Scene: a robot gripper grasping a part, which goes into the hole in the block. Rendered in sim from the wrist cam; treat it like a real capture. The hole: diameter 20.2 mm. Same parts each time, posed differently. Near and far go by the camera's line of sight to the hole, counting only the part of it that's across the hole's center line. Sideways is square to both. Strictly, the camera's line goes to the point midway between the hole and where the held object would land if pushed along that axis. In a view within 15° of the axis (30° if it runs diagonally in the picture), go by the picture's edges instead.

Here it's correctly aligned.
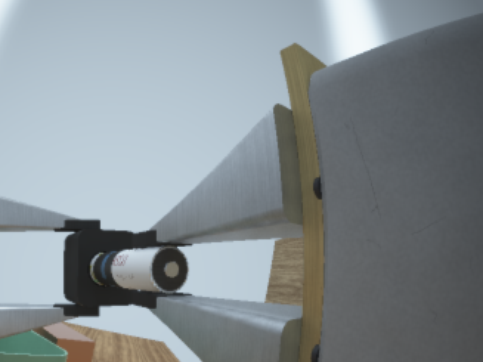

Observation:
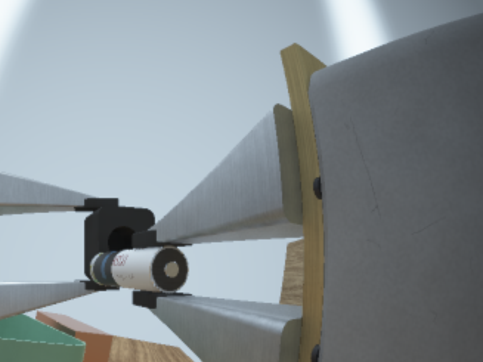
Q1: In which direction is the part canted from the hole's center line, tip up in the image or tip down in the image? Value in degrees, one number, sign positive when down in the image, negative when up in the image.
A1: -3

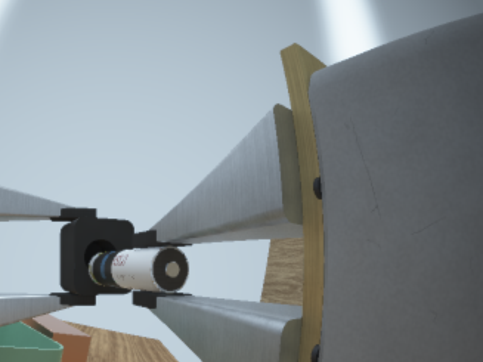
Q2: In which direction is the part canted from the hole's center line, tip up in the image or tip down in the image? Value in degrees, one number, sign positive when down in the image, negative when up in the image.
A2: 0

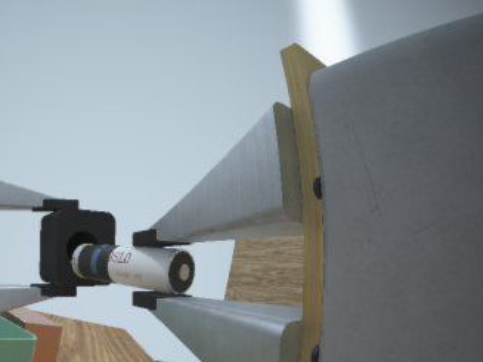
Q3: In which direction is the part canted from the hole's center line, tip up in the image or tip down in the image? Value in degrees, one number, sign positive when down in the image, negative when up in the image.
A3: -3

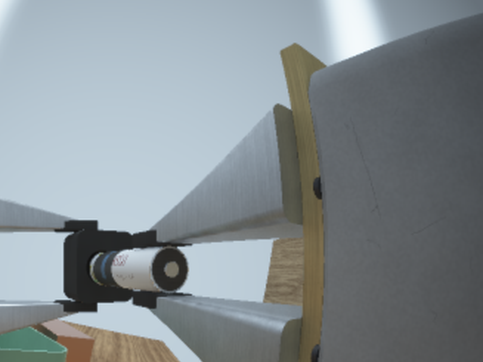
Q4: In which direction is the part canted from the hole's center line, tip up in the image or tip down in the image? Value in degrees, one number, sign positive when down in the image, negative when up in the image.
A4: 0

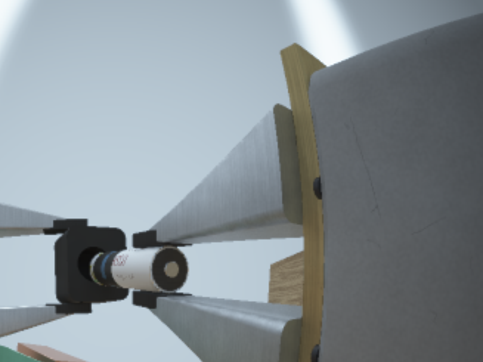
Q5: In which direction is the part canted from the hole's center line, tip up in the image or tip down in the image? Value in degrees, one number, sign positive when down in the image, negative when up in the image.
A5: -8

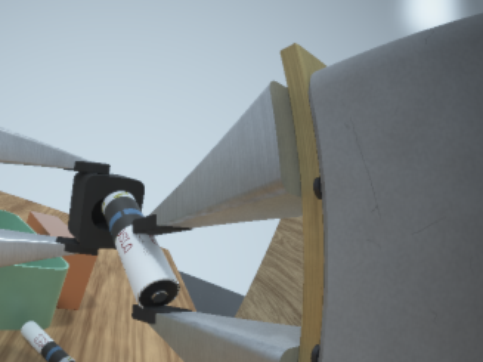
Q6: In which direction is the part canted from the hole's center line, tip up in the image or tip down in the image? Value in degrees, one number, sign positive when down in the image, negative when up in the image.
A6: -21
